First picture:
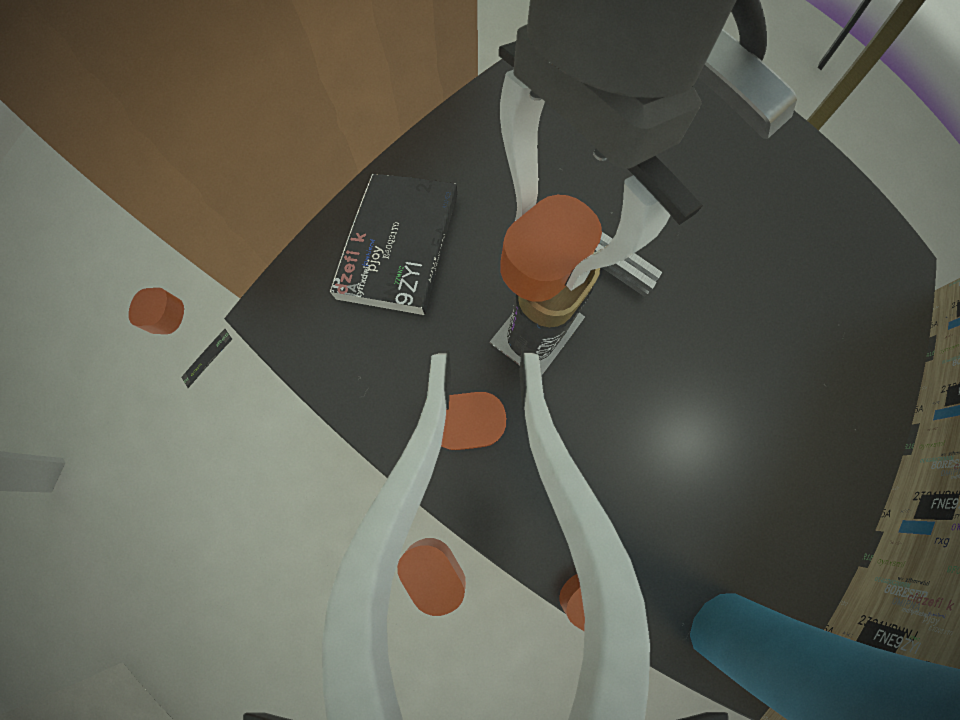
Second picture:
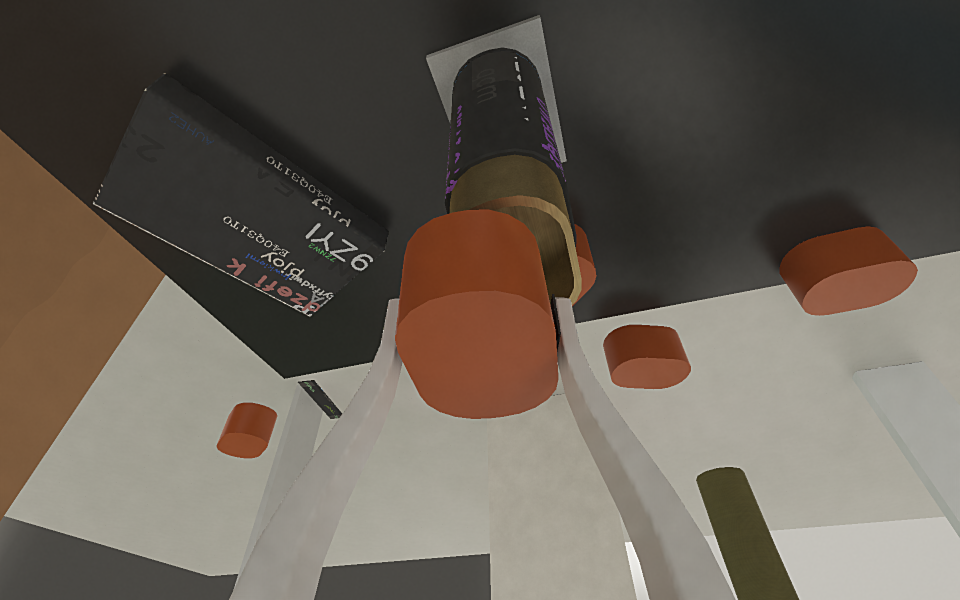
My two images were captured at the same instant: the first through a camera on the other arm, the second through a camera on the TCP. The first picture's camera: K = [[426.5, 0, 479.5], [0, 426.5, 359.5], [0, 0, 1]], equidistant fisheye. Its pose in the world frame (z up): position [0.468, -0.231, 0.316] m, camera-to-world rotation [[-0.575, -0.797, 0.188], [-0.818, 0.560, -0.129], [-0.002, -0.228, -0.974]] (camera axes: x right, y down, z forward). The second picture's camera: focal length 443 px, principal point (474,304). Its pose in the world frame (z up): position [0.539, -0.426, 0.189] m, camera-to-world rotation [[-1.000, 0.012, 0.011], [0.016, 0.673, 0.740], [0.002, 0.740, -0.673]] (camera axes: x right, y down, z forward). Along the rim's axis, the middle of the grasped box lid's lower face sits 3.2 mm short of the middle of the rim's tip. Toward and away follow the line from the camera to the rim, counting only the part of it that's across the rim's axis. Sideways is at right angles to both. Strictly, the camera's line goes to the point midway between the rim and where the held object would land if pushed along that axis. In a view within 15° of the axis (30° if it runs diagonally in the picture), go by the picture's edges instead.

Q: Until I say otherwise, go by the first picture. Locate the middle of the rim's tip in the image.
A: (561,275)

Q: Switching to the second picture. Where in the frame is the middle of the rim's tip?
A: (517,269)

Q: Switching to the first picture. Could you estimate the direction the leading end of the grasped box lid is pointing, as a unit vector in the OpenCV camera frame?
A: [-0.02, 0.21, 0.98]

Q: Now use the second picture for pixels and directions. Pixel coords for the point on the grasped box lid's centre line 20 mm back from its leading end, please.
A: (480,335)

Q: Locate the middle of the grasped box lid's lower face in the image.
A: (477,285)

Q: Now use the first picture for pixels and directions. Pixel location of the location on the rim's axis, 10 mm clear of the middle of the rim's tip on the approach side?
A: (564,268)

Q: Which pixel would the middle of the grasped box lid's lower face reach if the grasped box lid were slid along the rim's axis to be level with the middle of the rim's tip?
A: (544,262)

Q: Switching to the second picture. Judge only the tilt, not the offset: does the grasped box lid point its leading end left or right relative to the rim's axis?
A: Left

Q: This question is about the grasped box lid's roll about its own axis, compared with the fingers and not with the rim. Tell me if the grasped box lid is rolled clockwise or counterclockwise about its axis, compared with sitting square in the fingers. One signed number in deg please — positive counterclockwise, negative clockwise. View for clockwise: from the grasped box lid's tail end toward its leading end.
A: 9.2

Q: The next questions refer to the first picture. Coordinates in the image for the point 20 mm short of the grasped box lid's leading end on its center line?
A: (550,244)

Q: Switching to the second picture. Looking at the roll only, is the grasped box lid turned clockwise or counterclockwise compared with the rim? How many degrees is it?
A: 7.9° clockwise

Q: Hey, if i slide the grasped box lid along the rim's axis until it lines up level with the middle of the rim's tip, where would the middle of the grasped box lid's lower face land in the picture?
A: (477,278)

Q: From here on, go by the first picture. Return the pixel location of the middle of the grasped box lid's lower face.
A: (545,260)

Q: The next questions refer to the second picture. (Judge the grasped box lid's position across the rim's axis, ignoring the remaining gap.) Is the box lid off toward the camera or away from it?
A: away
